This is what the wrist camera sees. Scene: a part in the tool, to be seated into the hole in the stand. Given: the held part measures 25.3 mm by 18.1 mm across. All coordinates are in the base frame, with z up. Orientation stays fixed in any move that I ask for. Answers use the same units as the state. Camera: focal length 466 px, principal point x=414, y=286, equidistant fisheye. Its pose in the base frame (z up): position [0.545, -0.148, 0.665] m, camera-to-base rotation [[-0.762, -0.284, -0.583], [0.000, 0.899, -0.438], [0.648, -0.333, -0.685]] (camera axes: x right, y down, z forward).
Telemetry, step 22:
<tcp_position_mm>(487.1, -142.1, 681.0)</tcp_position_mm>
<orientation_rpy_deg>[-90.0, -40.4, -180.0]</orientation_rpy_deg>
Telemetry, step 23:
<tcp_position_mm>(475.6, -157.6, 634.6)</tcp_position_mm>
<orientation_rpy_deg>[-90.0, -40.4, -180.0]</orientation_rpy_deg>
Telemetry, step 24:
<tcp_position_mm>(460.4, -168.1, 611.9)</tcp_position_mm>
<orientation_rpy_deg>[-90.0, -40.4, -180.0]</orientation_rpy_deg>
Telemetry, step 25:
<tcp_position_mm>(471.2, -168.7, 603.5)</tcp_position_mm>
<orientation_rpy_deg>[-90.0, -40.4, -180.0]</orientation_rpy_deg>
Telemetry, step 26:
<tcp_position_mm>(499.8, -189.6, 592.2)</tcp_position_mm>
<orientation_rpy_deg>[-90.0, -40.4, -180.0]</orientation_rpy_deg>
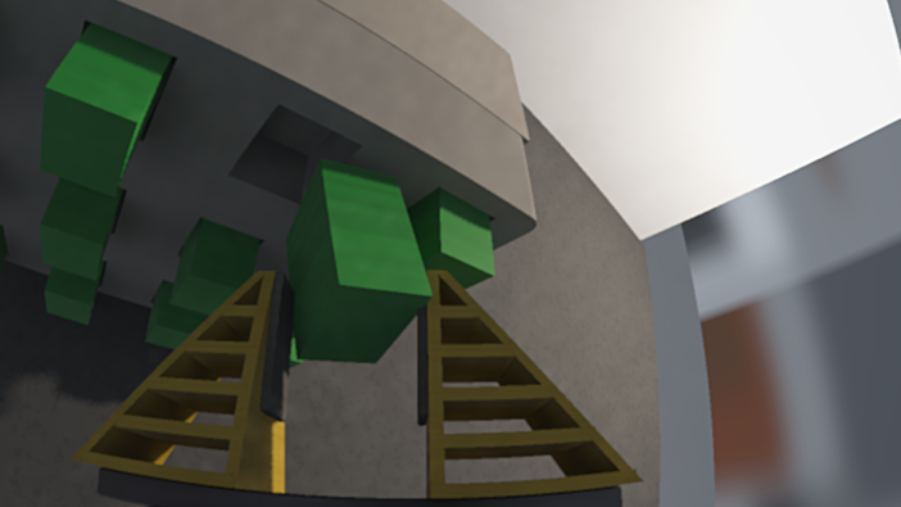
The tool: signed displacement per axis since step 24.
(39.4, -21.5, -19.7)
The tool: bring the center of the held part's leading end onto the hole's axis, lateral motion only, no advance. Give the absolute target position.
(514.7, -189.6, 594.3)
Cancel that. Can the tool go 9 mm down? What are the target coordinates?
(499.8, -189.6, 583.2)
